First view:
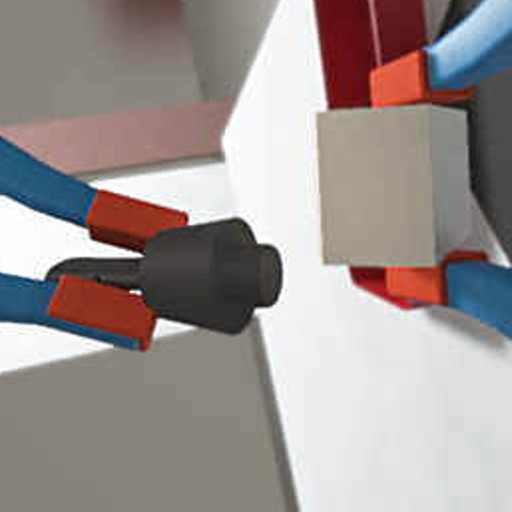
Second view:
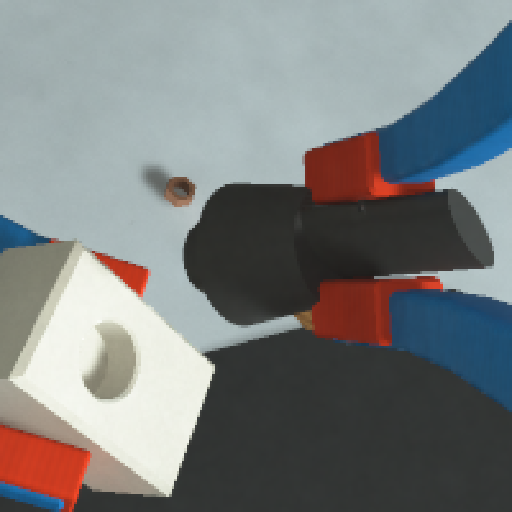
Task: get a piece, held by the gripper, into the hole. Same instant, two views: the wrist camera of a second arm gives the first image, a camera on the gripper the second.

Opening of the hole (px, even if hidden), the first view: (340, 179)
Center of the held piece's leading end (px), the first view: (272, 275)
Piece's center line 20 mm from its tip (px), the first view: (164, 274)
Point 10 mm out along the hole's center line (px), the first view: (282, 181)
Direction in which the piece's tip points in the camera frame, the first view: [0.94, -0.04, -0.33]
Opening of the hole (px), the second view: (110, 360)
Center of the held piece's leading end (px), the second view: (206, 257)
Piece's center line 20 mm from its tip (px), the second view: (327, 244)
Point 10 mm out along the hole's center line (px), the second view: (164, 358)
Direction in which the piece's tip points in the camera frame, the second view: [-0.80, 0.13, 0.59]
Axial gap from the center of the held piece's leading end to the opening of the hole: 12.0 mm
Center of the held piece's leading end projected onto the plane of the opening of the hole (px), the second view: (144, 264)
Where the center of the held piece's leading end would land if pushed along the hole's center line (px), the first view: (342, 277)
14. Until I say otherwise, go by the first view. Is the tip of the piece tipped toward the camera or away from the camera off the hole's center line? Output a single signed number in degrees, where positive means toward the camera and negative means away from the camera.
0
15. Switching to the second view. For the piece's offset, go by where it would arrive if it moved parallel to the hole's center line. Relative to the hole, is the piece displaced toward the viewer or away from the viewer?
Away from the viewer
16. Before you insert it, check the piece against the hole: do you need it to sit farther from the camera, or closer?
Closer
